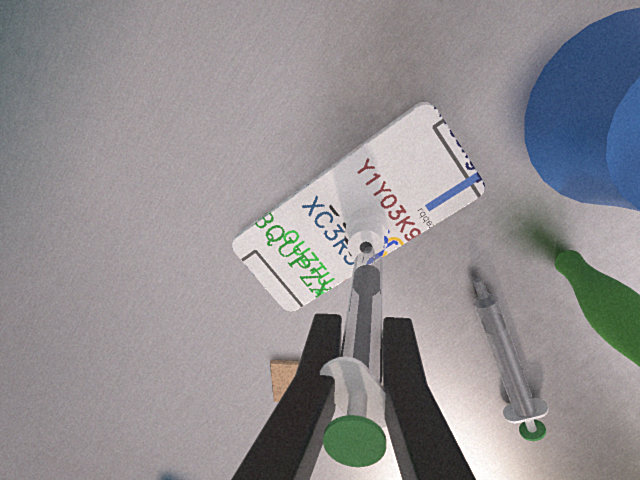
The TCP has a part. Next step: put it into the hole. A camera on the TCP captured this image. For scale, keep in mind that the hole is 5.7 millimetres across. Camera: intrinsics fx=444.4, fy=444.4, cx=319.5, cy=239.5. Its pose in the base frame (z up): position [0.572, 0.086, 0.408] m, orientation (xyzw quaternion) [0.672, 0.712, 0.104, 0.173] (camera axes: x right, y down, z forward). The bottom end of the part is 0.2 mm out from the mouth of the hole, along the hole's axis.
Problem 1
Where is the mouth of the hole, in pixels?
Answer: (366, 247)
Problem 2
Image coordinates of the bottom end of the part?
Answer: (369, 250)
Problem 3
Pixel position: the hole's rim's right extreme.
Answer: (372, 247)
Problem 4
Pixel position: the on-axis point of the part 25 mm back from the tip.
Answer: (367, 278)
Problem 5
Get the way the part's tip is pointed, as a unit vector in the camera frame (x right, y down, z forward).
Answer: [0.13, -0.40, 0.91]
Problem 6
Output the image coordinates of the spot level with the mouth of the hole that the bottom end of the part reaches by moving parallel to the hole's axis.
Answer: (369, 250)
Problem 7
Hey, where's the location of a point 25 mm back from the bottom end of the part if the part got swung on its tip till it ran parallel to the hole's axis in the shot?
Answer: (369, 277)
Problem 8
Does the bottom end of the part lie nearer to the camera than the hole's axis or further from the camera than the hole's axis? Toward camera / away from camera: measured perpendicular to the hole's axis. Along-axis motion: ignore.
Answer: further
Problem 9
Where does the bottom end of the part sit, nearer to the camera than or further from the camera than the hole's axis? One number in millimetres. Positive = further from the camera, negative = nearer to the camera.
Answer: 1
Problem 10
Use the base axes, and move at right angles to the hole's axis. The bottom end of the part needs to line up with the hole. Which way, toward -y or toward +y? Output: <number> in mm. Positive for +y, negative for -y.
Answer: -2
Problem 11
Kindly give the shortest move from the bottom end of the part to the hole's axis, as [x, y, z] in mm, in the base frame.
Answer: [-1.3, -1.6, 0.0]
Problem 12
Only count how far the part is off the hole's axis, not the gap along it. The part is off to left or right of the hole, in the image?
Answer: Right
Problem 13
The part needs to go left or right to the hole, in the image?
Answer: Left
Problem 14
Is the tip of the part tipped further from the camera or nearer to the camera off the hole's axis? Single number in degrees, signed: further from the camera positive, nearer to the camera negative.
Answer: -1
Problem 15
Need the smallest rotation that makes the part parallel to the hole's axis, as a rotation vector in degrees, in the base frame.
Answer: [-1, -1, 0]
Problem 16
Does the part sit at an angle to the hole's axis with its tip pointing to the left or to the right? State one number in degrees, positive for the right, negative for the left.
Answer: 2
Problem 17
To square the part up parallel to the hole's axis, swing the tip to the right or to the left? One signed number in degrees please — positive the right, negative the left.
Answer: -2
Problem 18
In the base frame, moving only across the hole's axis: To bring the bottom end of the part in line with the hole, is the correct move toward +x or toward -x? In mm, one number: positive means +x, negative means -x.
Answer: -1
